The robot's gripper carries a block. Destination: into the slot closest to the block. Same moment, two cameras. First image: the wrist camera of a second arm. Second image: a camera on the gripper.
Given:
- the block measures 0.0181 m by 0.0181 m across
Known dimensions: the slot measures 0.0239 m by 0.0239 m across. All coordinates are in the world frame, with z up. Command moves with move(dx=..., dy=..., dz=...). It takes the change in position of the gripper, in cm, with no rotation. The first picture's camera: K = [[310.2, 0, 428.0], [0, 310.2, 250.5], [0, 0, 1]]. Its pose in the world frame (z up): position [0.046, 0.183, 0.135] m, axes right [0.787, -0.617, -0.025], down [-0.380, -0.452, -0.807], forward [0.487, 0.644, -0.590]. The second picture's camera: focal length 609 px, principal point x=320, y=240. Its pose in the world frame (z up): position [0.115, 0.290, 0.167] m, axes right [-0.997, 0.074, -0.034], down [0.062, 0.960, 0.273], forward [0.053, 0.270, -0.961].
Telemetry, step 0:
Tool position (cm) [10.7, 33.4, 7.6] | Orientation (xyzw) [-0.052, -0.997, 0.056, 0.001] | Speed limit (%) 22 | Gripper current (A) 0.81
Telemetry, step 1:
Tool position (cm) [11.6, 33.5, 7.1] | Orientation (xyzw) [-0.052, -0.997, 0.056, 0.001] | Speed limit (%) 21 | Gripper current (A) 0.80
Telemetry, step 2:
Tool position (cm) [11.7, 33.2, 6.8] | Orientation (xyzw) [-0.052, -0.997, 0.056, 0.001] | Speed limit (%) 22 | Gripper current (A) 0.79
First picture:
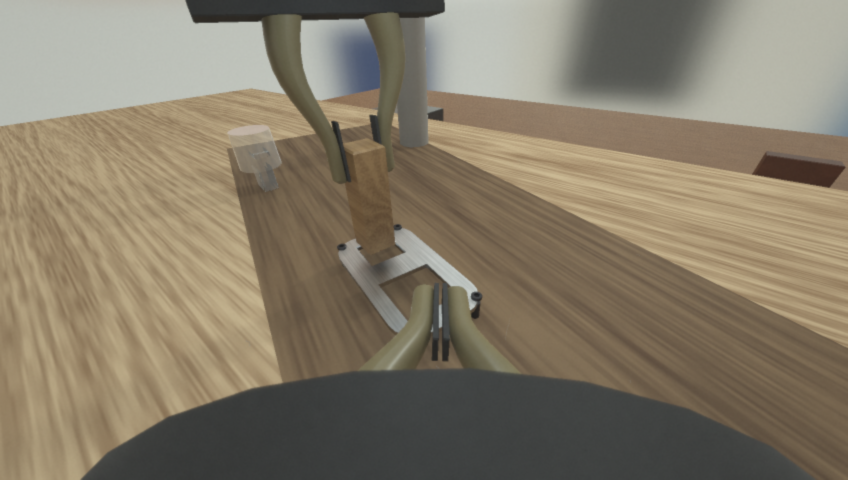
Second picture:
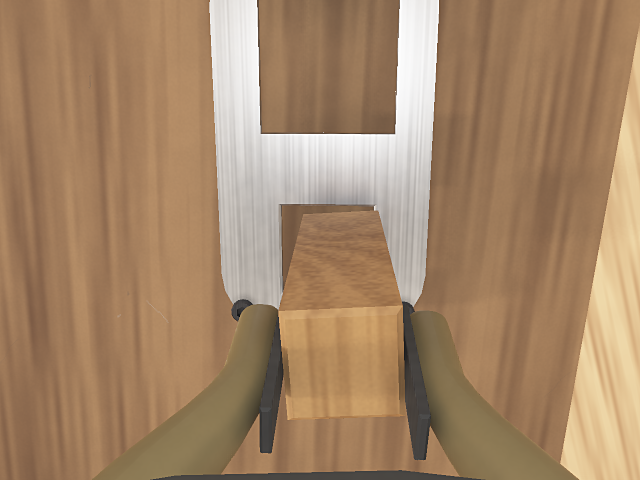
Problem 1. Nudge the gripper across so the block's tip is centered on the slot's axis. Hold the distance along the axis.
move(dx=0.4, dy=0.3, dz=0.0)
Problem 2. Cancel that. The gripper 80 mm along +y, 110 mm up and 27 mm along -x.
move(dx=-2.7, dy=8.0, dz=11.0)
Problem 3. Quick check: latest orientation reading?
[-0.052, -0.997, 0.056, 0.001]
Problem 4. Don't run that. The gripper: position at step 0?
[10.7, 33.4, 7.6]
